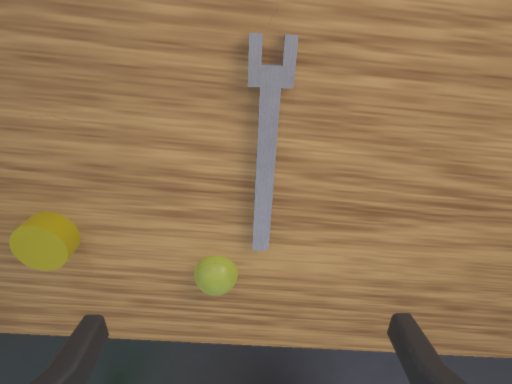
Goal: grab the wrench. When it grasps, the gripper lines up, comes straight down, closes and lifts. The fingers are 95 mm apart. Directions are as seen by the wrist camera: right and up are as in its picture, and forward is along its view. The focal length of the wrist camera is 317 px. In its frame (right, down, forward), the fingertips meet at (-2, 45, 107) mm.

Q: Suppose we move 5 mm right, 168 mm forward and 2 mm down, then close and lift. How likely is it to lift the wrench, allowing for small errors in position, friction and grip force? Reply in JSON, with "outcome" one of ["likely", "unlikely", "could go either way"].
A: {"outcome": "unlikely"}

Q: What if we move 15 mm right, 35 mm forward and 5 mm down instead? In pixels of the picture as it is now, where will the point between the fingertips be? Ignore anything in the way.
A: (283, 302)

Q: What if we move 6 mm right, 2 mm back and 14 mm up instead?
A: (266, 285)
